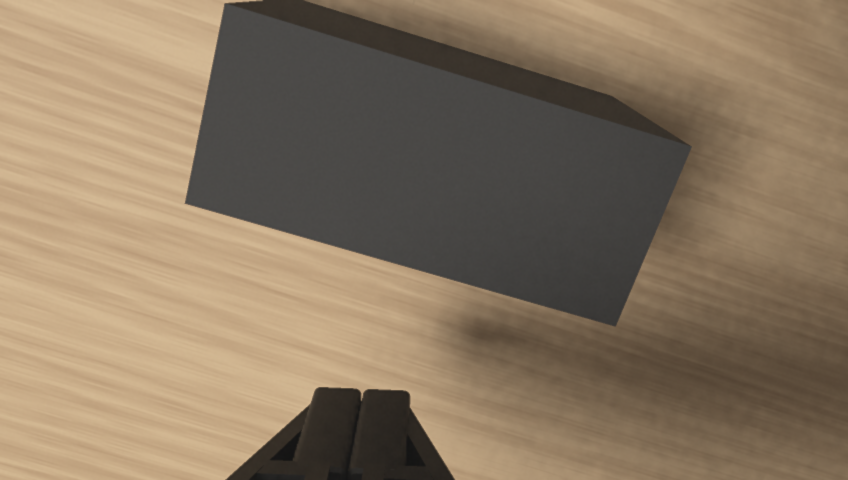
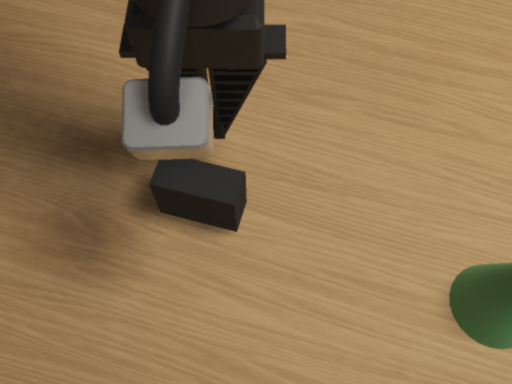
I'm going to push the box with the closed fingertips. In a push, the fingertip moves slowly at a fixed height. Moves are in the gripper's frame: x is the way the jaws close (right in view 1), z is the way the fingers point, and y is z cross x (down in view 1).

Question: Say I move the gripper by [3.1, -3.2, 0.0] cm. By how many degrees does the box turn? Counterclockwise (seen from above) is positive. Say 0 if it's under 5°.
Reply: 24

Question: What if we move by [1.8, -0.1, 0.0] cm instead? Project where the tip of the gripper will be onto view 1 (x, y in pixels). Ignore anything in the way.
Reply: [474, 426]

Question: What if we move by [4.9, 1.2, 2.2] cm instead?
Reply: [622, 424]
